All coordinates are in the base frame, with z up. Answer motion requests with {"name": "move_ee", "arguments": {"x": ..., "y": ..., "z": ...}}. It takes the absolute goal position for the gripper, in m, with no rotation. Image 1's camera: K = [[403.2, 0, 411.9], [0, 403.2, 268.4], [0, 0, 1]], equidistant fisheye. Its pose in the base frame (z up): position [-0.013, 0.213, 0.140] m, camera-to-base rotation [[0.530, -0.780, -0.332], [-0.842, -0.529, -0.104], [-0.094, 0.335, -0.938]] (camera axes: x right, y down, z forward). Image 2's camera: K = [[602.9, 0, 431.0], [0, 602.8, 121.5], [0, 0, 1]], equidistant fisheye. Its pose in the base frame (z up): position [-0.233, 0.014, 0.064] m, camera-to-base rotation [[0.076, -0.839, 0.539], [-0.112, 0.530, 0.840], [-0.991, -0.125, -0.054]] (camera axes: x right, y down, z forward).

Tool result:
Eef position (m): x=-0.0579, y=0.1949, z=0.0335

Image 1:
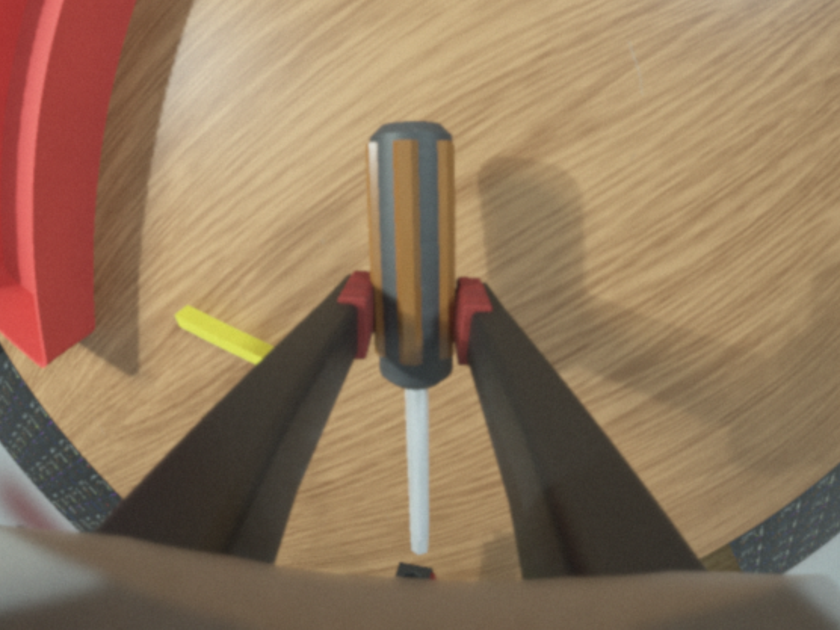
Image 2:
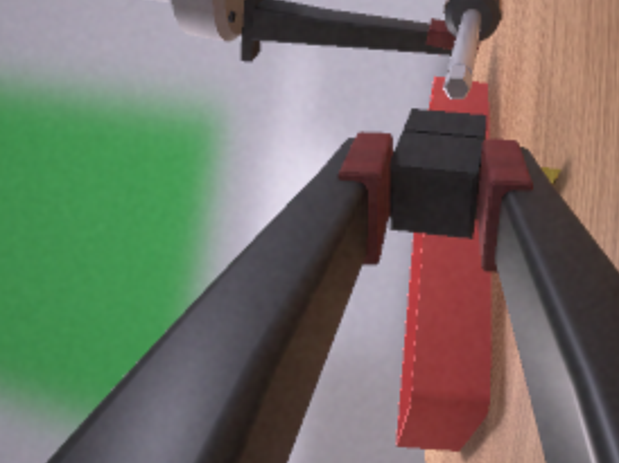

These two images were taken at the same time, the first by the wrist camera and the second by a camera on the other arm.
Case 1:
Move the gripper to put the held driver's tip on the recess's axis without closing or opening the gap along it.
{"name": "move_ee", "arguments": {"x": -0.0588, "y": 0.1963, "z": 0.0323}}
